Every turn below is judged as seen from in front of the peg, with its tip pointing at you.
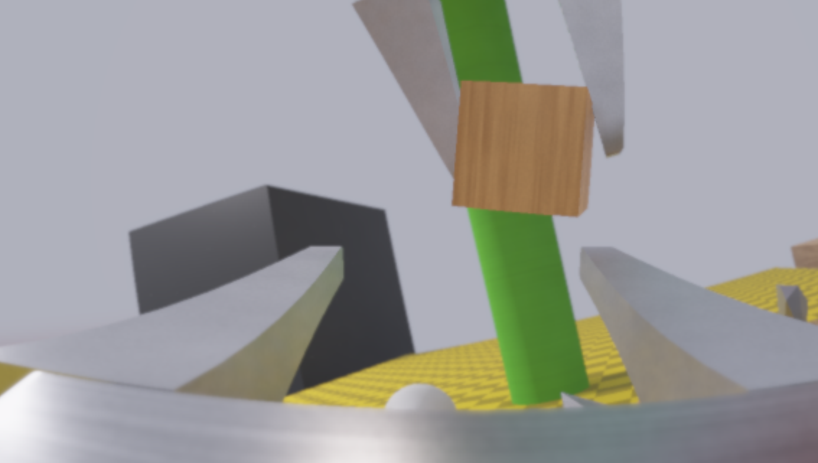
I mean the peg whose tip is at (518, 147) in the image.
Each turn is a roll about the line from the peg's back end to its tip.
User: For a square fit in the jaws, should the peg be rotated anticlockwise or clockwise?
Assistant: Anticlockwise
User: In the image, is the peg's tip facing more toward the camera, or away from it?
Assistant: Toward
